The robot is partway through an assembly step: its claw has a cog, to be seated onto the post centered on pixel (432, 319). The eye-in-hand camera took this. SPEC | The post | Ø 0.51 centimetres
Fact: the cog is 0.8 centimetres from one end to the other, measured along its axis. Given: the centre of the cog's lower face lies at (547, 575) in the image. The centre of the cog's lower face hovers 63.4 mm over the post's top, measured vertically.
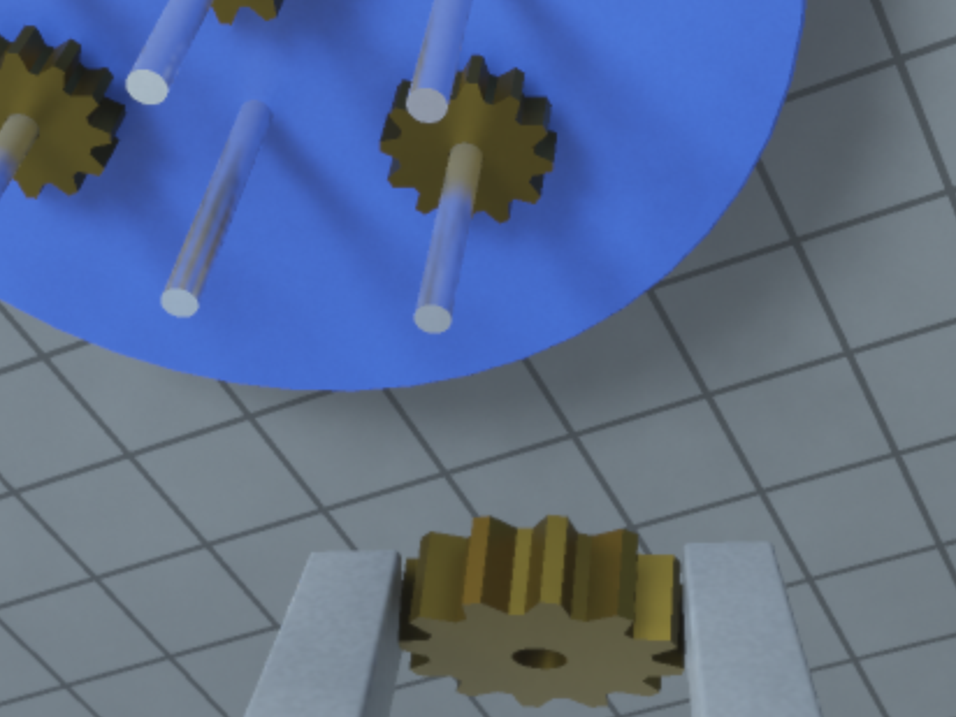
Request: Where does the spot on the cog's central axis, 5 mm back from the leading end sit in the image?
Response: (542, 624)
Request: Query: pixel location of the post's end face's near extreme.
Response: (434, 305)
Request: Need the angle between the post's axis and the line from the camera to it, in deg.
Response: 41
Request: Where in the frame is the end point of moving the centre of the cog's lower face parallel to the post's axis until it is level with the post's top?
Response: (585, 194)
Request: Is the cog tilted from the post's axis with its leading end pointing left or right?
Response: left
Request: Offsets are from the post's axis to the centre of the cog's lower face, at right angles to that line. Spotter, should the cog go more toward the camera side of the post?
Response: No
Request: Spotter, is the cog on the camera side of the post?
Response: Yes
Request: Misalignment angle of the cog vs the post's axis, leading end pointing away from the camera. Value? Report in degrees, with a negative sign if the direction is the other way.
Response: -17
